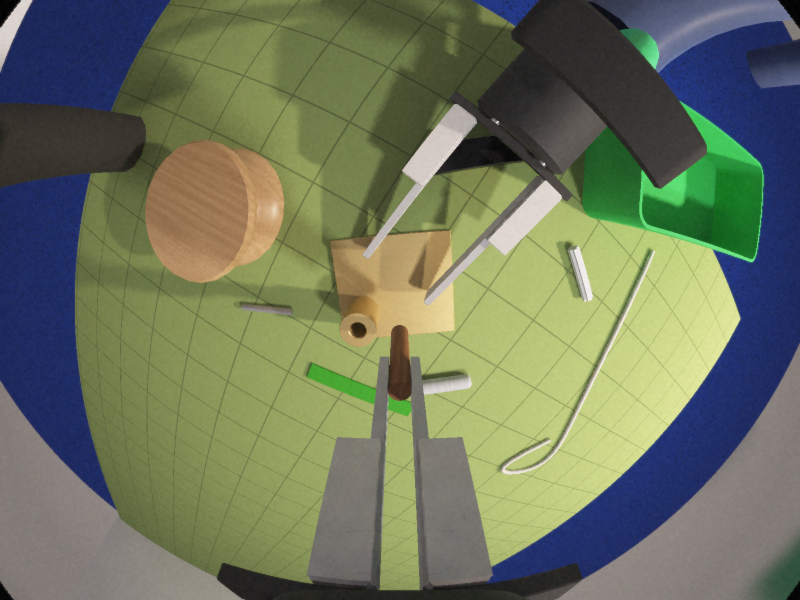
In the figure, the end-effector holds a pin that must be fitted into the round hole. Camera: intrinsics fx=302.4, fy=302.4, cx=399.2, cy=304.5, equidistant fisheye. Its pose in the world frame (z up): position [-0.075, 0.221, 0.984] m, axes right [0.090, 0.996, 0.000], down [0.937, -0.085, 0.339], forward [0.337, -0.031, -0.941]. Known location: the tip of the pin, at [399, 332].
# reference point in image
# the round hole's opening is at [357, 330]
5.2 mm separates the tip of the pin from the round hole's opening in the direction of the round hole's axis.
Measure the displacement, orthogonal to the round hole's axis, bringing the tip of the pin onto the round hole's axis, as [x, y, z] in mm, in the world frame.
[-1.7, -28.8, 0.0]

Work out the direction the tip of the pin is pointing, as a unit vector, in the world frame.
[0.00, 0.00, -1.00]

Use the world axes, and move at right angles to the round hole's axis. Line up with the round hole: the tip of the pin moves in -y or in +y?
-y

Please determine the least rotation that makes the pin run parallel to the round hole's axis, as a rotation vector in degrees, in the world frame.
[0, 0, 0]

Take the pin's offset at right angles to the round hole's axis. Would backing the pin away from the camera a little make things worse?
No

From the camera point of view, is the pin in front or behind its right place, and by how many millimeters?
In front, 5.7 mm

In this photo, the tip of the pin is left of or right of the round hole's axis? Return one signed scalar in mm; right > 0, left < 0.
28.3

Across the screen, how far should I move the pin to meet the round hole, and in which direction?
28.3 mm to the left

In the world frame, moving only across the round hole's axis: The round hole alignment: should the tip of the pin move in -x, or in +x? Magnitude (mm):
1.7 mm -x

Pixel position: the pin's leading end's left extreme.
[391, 331]

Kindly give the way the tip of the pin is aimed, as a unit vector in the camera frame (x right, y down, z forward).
[0.00, -0.34, 0.94]

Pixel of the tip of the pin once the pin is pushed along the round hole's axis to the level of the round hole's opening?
[399, 329]

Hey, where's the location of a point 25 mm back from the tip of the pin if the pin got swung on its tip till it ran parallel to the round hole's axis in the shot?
[399, 350]

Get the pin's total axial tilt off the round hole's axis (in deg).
0
